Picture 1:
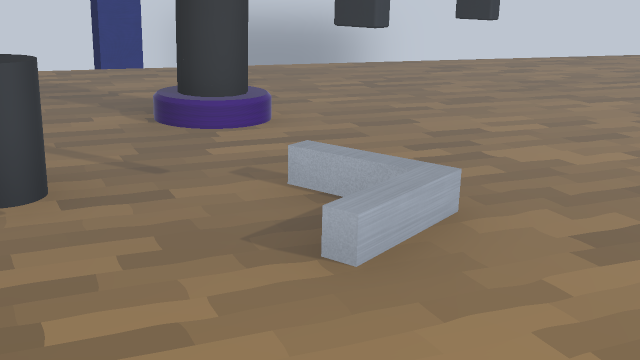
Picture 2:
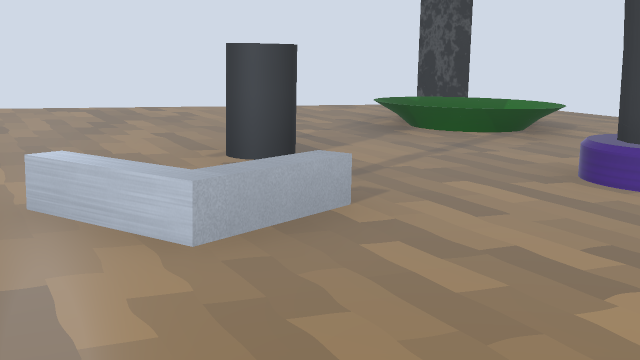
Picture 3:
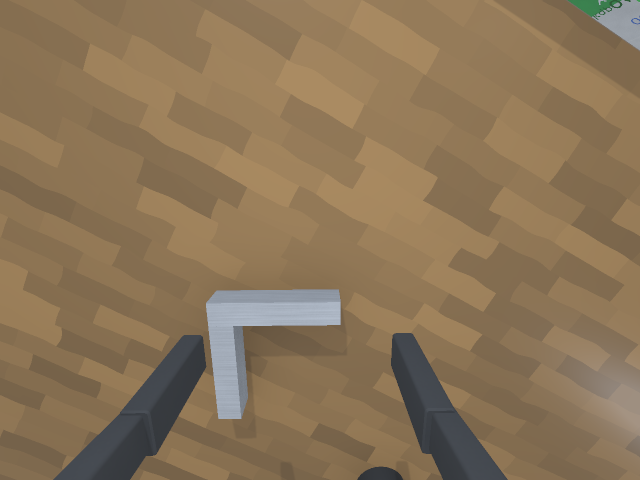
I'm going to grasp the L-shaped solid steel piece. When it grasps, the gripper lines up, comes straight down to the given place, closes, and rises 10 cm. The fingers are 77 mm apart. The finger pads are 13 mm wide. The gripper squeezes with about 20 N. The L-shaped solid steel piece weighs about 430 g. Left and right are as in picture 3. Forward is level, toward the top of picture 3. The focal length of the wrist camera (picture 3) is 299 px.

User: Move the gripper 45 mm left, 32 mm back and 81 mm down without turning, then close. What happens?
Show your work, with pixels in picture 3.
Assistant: Open fingertips: (188, 323) and (298, 322)
Their height above the table: 9 mm
Way in: a finger hits the L-shaped solid steel piece at (297, 320).
Answer: A finger hits the L-shaped solid steel piece on the way in.

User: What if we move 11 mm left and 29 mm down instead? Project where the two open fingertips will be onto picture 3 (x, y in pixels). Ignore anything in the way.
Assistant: (205, 317) and (357, 315)

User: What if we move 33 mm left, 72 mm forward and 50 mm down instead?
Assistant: (164, 172) and (313, 170)
